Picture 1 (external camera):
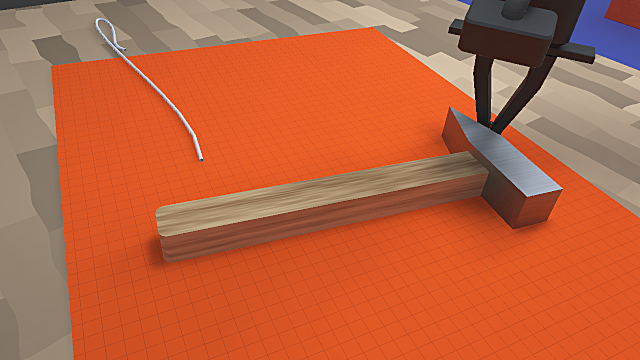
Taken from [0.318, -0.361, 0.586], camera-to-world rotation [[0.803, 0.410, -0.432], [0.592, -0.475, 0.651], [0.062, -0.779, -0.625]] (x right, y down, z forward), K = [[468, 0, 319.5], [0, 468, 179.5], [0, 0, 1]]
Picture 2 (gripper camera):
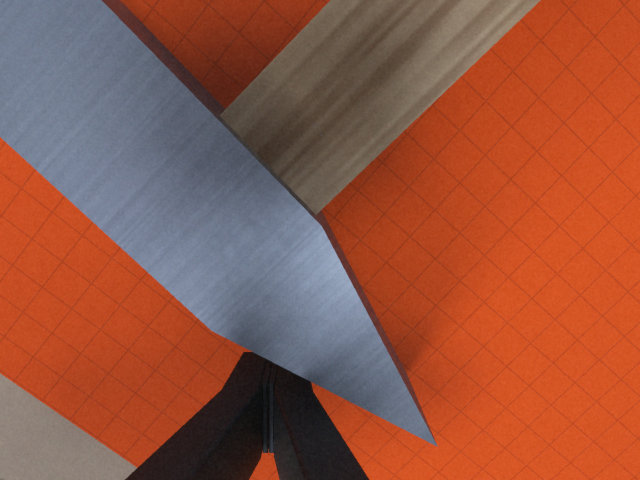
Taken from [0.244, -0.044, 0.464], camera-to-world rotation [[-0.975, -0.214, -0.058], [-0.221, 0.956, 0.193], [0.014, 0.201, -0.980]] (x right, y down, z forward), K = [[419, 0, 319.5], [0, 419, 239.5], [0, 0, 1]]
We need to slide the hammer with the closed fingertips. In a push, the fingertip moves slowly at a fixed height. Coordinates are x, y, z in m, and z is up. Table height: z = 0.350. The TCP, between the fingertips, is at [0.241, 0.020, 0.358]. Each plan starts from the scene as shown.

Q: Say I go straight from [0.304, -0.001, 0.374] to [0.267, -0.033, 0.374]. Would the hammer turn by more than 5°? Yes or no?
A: No

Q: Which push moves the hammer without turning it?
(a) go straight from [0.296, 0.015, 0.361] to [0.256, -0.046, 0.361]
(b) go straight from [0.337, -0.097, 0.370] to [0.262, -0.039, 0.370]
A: (a)

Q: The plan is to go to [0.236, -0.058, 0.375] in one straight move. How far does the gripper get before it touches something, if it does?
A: About 0.004 m
